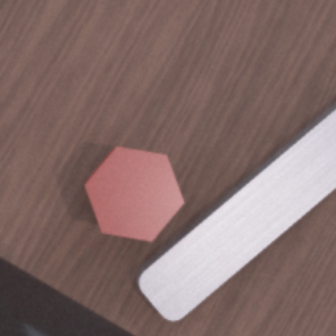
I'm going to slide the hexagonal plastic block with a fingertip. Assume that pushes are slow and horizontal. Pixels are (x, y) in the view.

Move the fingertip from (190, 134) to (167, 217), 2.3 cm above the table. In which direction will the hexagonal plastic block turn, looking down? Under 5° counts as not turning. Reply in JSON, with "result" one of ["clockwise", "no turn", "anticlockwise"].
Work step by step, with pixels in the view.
In the view, it goes mostly down.
The center of mass is at (130, 191).
The push's line passes right of the center of mass.
Pushing down, right of the center of mass, turns it clockwise.
Answer: {"result": "clockwise"}
